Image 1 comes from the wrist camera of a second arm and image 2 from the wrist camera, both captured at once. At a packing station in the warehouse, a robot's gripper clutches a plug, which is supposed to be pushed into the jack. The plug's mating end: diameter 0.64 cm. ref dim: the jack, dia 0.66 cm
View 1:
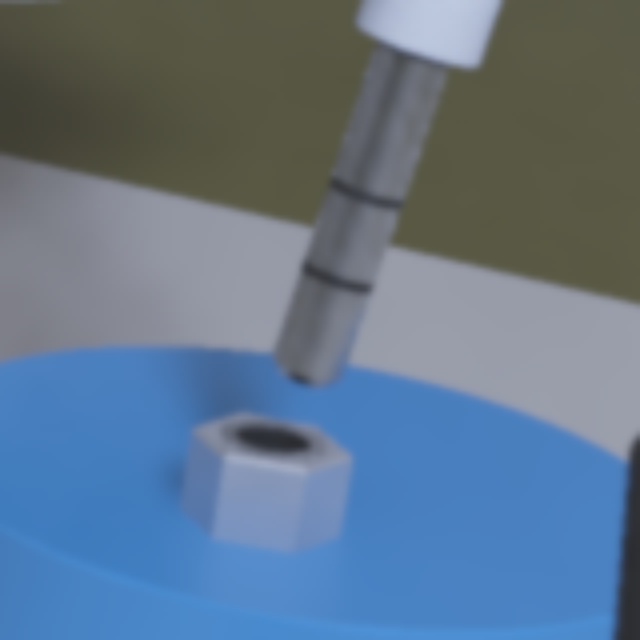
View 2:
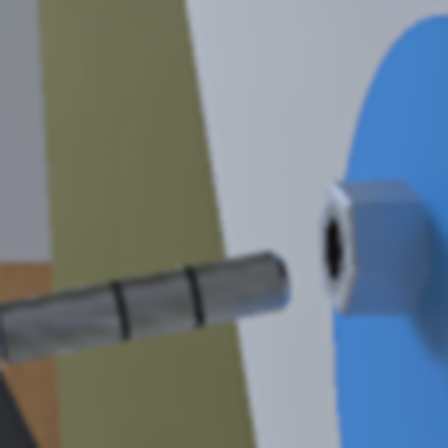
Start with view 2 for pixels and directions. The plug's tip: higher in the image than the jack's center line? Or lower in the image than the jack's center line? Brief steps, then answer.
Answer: Leading end at (285, 278), jack at (333, 248)
Gap along the axis ≈ 5.1 mm
Pushed straight in, it lands at (335, 276)
Its miss has a component of 28.1 px down in the image
Scale that way ≈ 9.86 px/mm
Offset = 28.1 / 9.86 = 2.8 mm
Final answer: lower
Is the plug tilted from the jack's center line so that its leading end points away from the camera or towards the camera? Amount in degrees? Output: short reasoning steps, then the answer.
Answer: If it were straight, the plug would be seen about 75° from end-on
It's seen about 80° from end-on
Its tail end leans 80 - 75 = 5° away from the camera, so its leading end points towards the camera
Final answer: towards, 5°
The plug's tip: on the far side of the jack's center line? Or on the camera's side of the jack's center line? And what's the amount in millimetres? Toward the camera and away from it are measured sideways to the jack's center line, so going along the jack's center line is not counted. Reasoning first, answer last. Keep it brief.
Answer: View 2: leading end at (285, 278), jack at (333, 248)
View 1: leading end at (303, 378), jack at (273, 440)
Let g be the gap along the axis, d the offset away from view 2's camera, and s the offset downward in view 2
s ≈ 2.8 mm
In view 2 it looks 4.8 mm out along the axis: 0.96 g + 0.27 d = 4.8
In view 1 it looks 1.7 mm across the axis (right is positive): 0.74 d + 0.67 s = 1.7
Solving: g = 5.1 mm, d = -0.2 mm
Final answer: camera's side, 0.2 mm
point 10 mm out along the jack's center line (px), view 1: (290, 328)
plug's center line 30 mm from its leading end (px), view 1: (417, 42)
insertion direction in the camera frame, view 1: [-0.15, 0.91, 0.39]
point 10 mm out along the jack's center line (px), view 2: (235, 252)
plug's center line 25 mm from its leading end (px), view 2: (41, 325)
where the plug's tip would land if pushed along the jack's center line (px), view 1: (293, 434)
